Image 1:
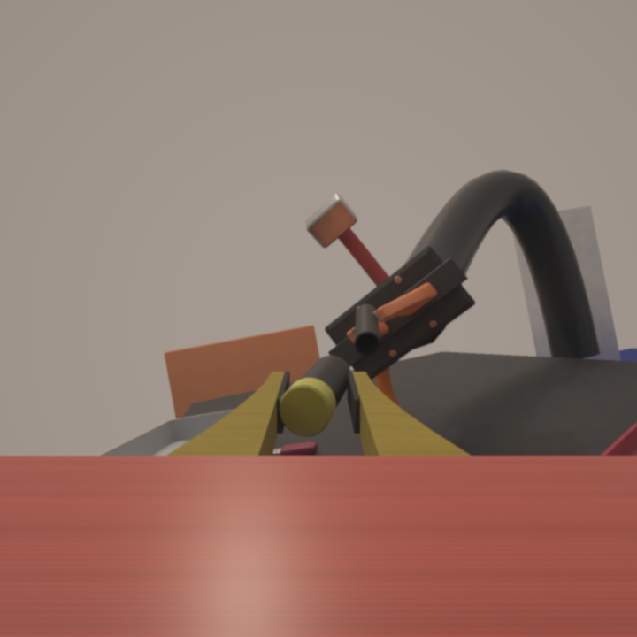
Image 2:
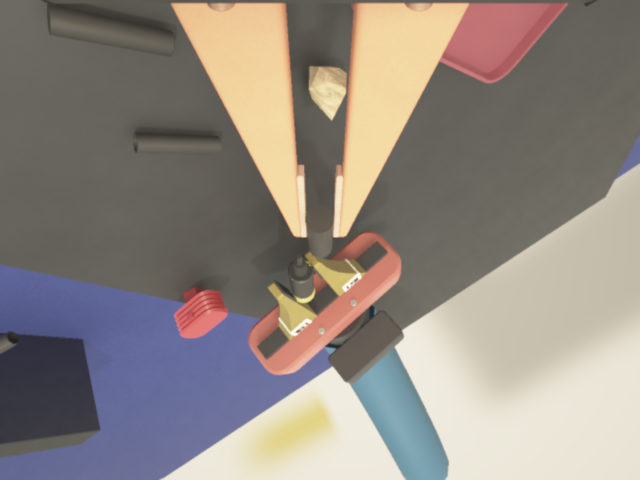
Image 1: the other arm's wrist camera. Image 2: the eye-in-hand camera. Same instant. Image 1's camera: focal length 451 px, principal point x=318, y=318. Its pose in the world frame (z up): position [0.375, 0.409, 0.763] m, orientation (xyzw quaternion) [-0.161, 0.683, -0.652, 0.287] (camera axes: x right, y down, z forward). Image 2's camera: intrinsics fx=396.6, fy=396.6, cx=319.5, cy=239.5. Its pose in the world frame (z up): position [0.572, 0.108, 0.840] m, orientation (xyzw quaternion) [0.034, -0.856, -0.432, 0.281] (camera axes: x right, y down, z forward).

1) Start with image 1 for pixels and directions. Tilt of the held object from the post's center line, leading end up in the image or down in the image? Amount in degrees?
down, 8°
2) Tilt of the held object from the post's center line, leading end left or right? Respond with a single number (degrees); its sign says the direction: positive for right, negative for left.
7
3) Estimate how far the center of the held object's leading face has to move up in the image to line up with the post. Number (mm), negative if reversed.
-5.9
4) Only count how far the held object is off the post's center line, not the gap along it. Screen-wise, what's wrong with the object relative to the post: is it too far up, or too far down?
It's too far up on the screen.
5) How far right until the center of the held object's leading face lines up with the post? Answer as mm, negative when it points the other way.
-9.3
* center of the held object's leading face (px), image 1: x=367, y=344
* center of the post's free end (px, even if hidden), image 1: x=341, y=362
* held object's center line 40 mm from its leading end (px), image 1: x=366, y=317
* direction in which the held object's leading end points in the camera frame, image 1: [-0.10, 0.27, -0.96]
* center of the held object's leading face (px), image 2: x=320, y=247
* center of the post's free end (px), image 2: x=299, y=256
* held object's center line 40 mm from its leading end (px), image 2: x=319, y=223
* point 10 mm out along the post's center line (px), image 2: x=298, y=248
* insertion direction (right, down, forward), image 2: [0.00, 0.42, 0.91]
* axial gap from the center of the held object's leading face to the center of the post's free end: 9.2 mm
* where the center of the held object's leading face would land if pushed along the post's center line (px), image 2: x=320, y=254
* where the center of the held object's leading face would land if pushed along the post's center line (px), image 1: x=364, y=348
